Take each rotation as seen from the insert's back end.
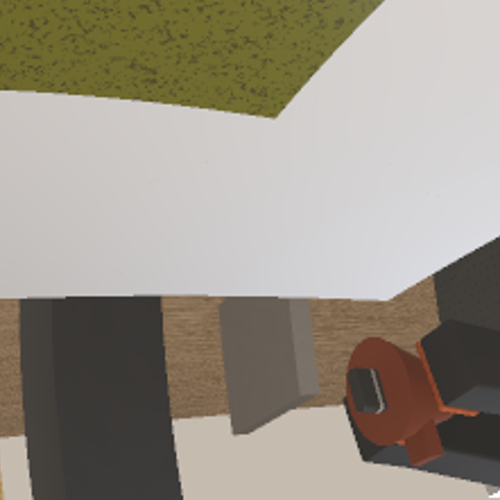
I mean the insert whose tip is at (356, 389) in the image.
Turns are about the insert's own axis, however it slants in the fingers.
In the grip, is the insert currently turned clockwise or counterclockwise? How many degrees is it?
7° counterclockwise
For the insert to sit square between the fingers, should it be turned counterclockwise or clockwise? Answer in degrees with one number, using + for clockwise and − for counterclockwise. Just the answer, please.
7
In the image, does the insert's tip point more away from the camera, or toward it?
toward
